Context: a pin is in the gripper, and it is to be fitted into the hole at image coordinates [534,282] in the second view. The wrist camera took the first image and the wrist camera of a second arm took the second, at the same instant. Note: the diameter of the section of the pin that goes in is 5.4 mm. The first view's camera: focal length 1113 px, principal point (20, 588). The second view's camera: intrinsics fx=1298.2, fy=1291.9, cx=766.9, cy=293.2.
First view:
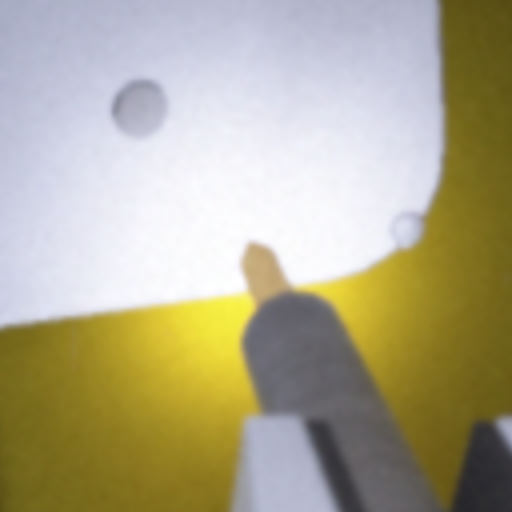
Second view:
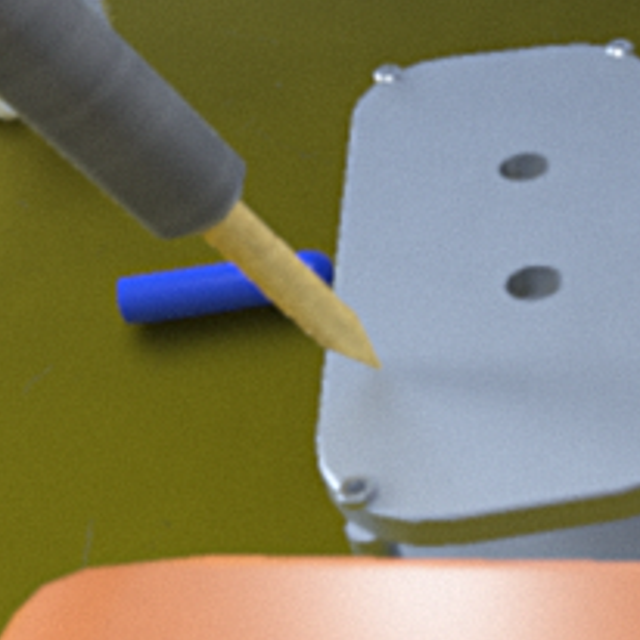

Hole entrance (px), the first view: (140, 109)
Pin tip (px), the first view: (249, 241)
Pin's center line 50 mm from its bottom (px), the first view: (319, 404)
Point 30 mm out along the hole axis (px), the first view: (115, 72)
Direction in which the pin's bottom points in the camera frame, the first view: [0.02, -0.60, 0.80]
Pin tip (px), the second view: (378, 367)
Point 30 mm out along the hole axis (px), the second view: (500, 88)
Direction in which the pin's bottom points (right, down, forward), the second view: [0.37, 0.59, 0.72]
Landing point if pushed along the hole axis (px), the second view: (379, 369)
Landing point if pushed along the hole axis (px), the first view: (249, 241)

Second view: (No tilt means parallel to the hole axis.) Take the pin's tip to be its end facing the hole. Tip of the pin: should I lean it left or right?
Left.

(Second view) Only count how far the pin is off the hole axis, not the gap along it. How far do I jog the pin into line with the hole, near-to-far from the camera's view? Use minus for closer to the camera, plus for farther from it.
+11 mm

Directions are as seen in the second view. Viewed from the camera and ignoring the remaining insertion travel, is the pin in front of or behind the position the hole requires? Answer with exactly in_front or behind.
in_front

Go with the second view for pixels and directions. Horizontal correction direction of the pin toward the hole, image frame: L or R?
R

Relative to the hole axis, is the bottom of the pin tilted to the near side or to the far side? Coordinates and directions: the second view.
Far side

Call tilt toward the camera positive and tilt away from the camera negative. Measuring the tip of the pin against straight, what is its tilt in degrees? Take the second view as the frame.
-4°

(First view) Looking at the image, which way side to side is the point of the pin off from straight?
Left

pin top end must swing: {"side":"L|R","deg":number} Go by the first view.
{"side":"L","deg":10}
